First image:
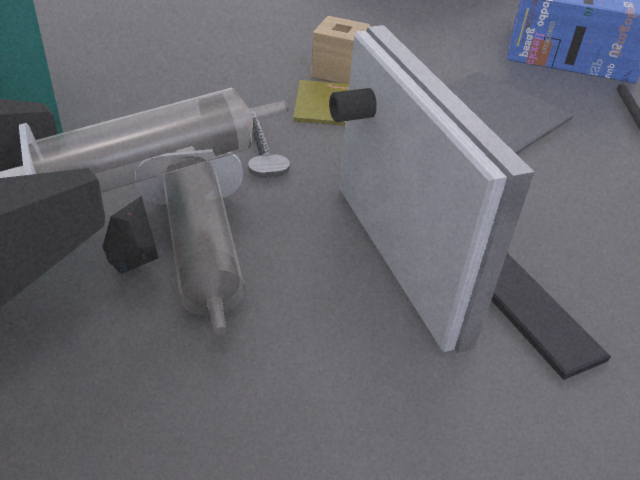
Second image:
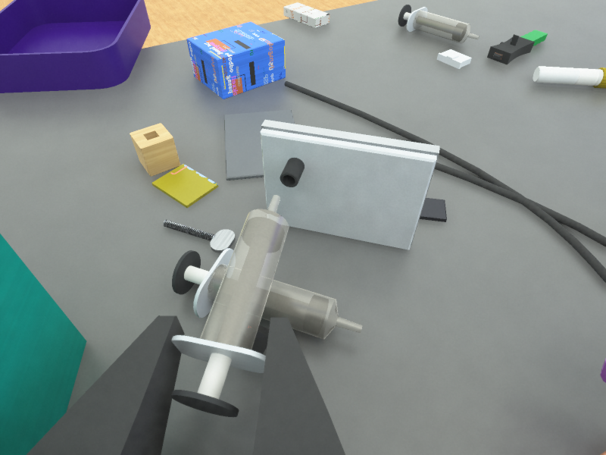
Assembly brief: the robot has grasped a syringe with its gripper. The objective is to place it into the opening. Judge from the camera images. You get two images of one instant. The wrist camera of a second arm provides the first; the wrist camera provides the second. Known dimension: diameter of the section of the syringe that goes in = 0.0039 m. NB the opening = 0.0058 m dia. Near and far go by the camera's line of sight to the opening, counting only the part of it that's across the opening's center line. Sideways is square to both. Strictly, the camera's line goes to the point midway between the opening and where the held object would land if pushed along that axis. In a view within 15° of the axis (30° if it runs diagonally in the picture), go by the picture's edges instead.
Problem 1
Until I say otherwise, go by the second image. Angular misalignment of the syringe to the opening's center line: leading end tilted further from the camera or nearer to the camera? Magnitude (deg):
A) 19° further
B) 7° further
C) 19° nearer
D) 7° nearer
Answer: D
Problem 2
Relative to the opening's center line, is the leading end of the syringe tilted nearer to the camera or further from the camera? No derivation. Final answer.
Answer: Nearer
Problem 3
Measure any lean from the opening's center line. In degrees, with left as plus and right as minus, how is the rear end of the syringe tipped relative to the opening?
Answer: -5°
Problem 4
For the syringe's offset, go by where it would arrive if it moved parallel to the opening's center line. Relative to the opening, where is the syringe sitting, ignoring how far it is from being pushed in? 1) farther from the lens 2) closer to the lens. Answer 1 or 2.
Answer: 2
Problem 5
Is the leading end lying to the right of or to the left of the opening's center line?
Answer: Left
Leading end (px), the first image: (286, 105)
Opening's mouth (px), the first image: (333, 107)
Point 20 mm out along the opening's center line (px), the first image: (265, 116)
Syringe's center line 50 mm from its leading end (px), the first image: (105, 156)
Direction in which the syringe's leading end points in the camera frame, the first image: [0.92, -0.31, 0.23]
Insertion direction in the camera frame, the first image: [0.94, -0.18, 0.30]
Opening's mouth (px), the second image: (288, 180)
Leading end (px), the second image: (276, 197)
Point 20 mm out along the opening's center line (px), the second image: (274, 210)
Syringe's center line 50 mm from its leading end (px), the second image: (238, 306)
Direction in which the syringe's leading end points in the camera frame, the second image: [0.22, -0.79, 0.56]
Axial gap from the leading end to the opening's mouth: 13.8 mm
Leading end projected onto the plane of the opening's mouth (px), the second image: (286, 176)
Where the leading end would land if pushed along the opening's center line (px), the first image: (333, 100)
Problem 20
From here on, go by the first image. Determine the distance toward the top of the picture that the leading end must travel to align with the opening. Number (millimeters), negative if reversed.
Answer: -2.1
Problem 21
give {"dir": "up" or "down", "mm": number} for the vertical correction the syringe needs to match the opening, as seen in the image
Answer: {"dir": "down", "mm": 2.1}
